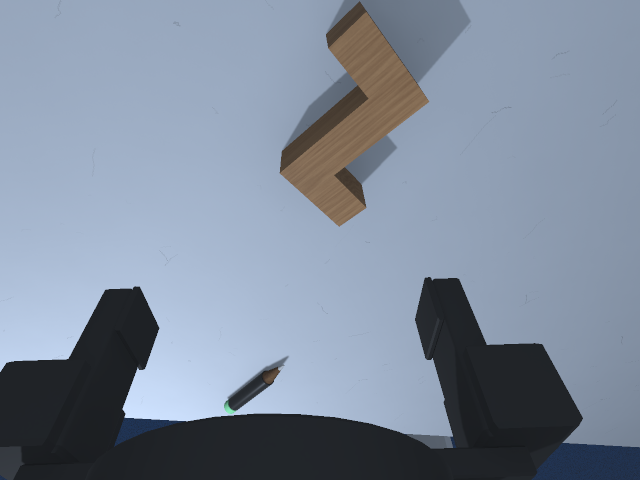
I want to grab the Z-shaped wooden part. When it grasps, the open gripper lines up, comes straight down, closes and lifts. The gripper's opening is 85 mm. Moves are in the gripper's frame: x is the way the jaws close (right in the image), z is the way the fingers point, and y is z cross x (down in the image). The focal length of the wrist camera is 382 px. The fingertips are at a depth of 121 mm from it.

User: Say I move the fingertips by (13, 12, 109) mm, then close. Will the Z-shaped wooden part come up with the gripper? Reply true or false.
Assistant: true

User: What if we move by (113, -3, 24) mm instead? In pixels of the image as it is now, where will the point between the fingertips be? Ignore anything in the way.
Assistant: (601, 236)

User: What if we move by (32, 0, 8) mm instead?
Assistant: (383, 281)
